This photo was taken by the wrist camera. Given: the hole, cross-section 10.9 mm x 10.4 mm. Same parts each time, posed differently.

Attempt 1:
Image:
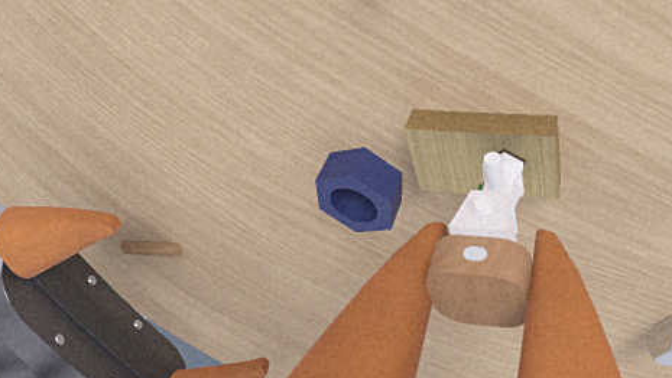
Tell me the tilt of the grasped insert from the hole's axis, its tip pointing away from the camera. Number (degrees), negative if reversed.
0.0
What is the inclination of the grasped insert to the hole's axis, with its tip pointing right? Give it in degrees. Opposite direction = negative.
0.0
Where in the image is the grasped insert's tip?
[506, 165]

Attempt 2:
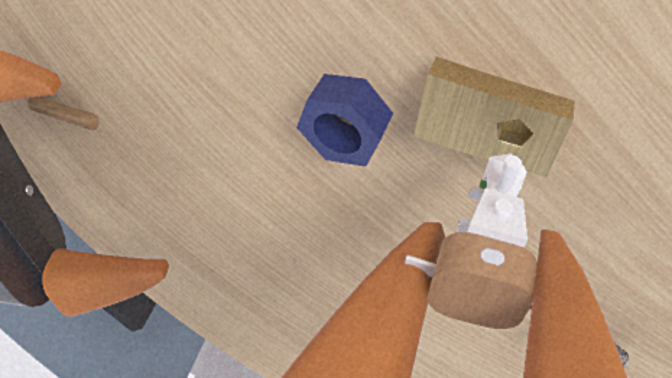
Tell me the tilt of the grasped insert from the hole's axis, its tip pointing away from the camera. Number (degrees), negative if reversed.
0.0
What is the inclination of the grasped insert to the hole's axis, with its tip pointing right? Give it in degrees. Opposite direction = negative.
0.3
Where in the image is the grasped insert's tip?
[506, 165]
